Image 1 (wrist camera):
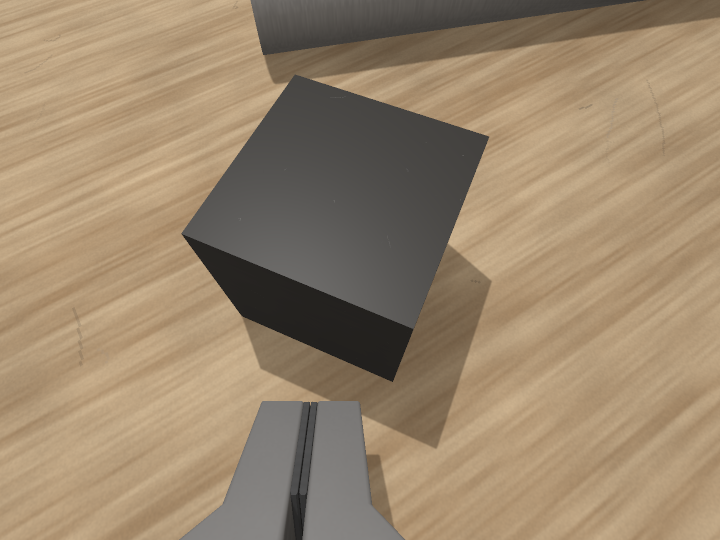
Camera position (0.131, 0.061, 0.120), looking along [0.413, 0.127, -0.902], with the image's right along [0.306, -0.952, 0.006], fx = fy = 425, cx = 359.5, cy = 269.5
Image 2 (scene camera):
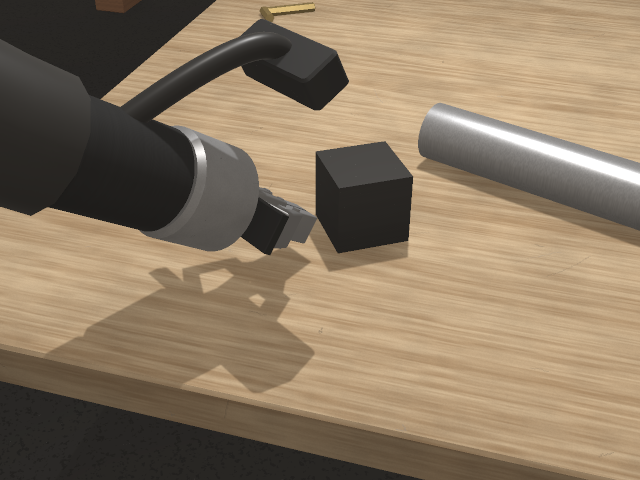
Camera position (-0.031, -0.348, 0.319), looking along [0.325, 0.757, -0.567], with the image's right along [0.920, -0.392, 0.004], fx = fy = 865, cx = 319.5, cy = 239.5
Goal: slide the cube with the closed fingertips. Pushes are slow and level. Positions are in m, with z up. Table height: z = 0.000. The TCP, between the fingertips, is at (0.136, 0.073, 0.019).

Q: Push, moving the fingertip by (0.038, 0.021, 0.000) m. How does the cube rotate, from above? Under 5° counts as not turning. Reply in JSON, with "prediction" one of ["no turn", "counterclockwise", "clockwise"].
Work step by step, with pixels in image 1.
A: The push goes from (312, 431) to (288, 259).
In image 1, it goes mostly up.
The center of mass is at (347, 239). Projected to the push's height, it's at (347, 249).
The push's line passes left of the center of mass.
Pushing up, left of the center of mass, turns it clockwise.
Answer: {"prediction": "clockwise"}

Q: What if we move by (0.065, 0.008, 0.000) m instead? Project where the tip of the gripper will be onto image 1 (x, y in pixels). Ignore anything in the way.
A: (364, 194)

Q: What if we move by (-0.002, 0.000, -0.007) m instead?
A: (312, 442)
